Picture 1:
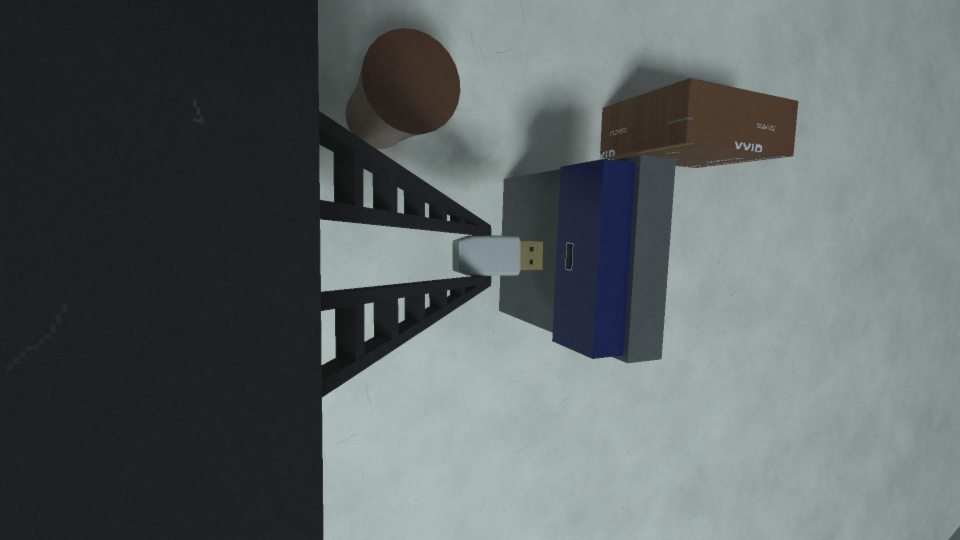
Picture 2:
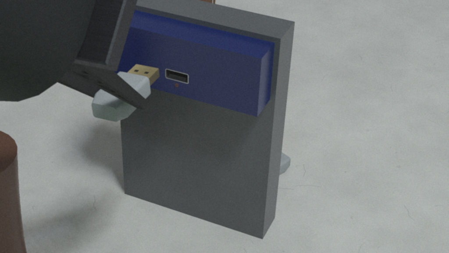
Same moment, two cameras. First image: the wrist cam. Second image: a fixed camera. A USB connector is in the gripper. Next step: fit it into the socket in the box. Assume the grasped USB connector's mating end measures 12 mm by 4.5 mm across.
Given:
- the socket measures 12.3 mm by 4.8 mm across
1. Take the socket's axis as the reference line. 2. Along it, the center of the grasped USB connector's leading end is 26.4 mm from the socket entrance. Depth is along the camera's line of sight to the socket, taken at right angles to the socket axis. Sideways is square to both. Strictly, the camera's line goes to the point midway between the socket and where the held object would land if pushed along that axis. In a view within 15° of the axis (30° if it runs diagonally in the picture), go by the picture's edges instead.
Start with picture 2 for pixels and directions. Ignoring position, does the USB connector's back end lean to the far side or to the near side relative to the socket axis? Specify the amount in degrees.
1° to the far side

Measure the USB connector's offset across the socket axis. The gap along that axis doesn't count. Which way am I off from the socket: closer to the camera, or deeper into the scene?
Closer to the camera.

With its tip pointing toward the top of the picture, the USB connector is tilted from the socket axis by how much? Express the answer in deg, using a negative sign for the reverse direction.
1

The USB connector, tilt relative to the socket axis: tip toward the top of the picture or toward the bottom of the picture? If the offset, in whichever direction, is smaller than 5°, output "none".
none

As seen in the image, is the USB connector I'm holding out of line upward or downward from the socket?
upward
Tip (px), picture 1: (540, 255)
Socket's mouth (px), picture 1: (569, 256)
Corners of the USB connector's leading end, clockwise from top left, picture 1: (537, 241), (543, 241), (543, 269), (537, 269)
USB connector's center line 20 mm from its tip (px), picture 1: (497, 255)
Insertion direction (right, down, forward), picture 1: [0.91, -0.01, 0.41]
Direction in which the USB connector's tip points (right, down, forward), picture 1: [0.92, -0.01, 0.39]
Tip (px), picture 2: (147, 70)
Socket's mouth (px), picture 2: (176, 76)
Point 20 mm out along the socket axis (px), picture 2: (158, 95)
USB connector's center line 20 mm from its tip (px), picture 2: (126, 91)
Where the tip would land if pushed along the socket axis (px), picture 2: (174, 46)
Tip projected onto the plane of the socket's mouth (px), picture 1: (591, 255)
